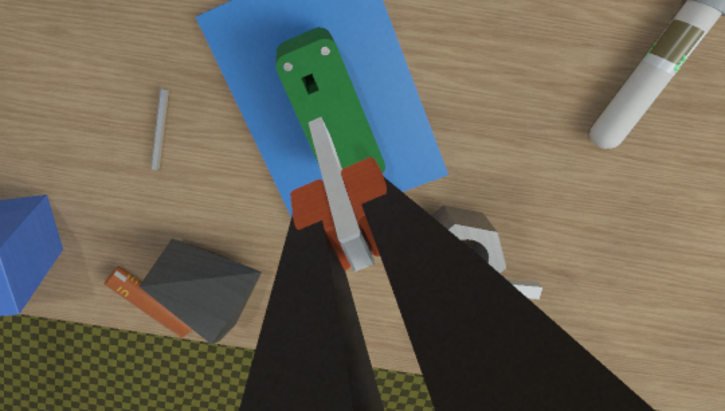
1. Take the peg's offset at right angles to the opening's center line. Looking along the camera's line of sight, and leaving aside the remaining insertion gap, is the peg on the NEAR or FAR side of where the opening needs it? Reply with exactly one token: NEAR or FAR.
NEAR
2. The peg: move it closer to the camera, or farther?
Farther
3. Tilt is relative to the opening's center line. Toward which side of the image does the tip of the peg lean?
Left
